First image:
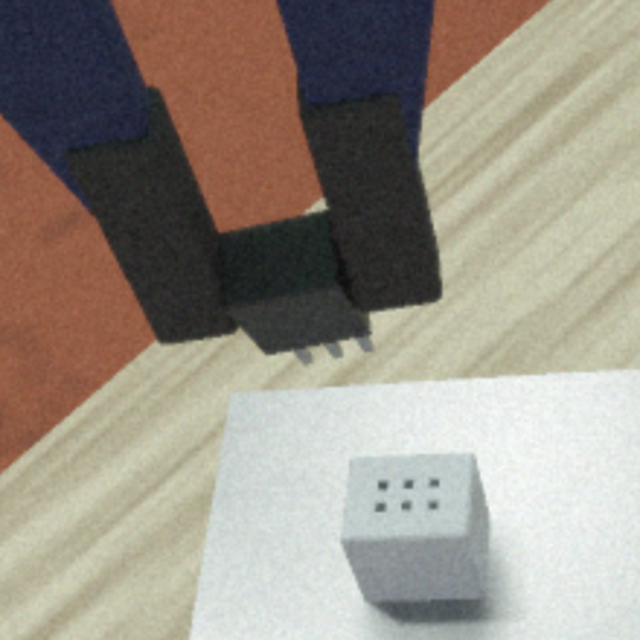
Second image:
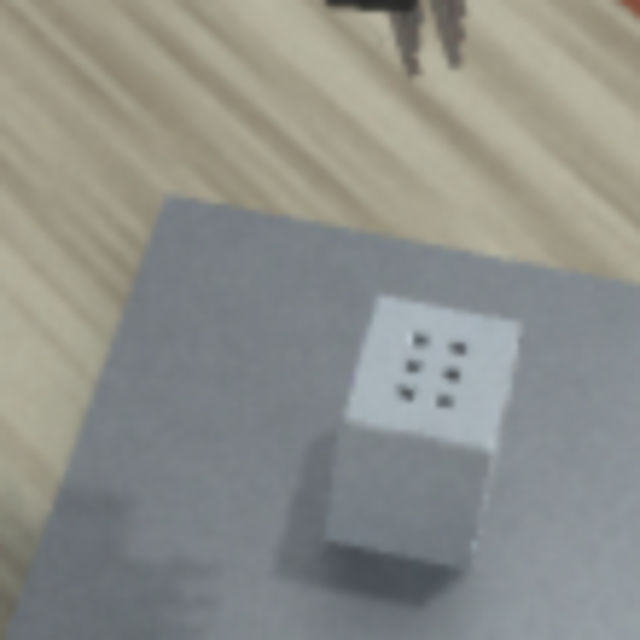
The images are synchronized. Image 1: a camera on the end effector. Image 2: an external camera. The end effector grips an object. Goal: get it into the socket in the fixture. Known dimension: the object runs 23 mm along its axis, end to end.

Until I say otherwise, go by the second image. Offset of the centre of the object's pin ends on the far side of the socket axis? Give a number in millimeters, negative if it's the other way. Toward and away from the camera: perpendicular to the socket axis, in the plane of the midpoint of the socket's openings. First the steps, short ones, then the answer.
The second image: tip at (437, 43), socket at (432, 369)
The first image: tip at (336, 338), socket at (407, 494)
Let g be the gap along the axis, d the offset away from the second image's camera, and s the offset to the right in the second image
s ≈ -3.6 mm
In the second image it looks 26.3 mm out along the axis: 0.71 g + 0.7 d + 0.01 s = 26.3
In the first image it looks -2.2 mm across the axis (right is positive): -0.97 d + 0.25 s = -2.2
Solving: g = 35.8 mm, d = 1.3 mm
Final answer: 1.3
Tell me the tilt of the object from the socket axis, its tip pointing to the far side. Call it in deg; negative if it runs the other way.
-2
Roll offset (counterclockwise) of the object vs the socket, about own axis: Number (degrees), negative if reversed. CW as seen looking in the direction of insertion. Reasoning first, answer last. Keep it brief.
Across its tip, its midline runs from (410, 48) to (465, 38)
Matched to the socket, that would run from (410, 46) to (464, 40)
So it's rolled about 8° counterclockwise
Final answer: 8
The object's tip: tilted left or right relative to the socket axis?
right
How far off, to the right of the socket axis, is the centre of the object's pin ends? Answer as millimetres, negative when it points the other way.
-3.6
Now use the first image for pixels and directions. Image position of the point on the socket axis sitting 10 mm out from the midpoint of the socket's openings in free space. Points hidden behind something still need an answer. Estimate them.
(392, 449)
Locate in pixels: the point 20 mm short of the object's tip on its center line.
(284, 269)
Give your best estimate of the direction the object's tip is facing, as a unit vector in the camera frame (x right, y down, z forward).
[0.21, 0.12, 0.97]
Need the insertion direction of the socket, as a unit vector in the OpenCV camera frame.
[0.18, 0.47, 0.86]
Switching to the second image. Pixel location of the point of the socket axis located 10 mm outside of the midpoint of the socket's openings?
(445, 288)
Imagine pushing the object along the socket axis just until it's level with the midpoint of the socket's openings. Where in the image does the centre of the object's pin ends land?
(393, 353)
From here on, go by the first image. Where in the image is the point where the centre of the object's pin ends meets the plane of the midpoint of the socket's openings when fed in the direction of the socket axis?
(397, 518)
